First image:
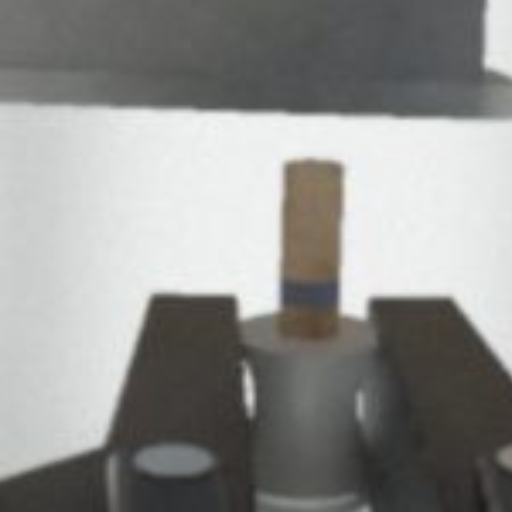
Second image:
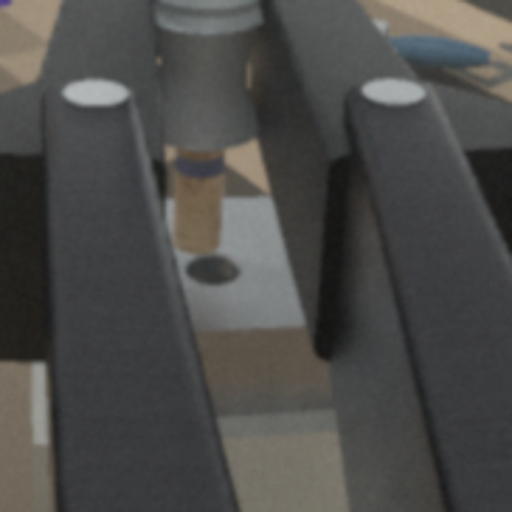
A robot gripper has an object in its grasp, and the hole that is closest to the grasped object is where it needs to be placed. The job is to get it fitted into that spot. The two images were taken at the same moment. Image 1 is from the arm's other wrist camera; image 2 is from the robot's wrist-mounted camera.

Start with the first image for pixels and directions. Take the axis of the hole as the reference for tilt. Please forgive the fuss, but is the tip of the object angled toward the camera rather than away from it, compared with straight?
Yes
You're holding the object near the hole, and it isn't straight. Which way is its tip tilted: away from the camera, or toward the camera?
toward
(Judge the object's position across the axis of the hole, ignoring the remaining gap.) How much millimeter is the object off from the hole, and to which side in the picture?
2.3 mm to the right
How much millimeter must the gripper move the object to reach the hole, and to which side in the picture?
2.3 mm to the left
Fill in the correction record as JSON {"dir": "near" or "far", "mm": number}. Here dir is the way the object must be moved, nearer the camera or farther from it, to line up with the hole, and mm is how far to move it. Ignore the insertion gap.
{"dir": "far", "mm": 1.8}
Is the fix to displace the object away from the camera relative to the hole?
Yes
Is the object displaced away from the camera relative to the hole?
No
